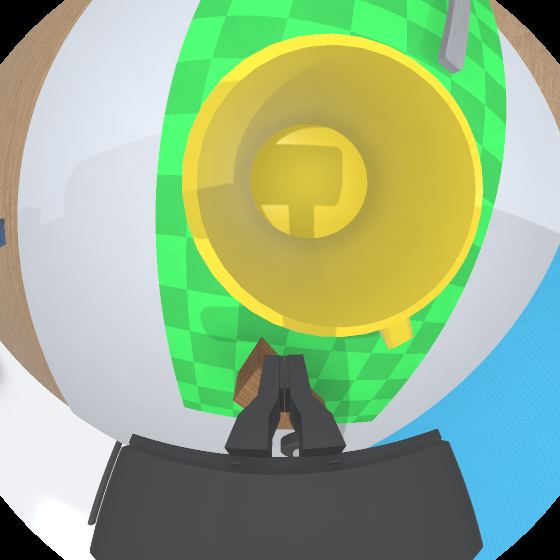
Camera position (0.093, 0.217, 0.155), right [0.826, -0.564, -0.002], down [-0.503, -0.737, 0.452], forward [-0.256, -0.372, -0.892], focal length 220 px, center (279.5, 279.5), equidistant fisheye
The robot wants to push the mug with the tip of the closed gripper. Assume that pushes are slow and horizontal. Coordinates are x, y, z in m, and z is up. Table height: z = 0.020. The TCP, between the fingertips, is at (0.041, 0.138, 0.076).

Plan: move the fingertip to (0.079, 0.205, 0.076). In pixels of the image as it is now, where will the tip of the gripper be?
(268, 225)

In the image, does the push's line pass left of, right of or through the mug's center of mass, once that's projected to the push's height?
Left of it

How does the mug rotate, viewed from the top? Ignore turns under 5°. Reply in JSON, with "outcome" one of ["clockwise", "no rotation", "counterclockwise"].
{"outcome": "clockwise"}
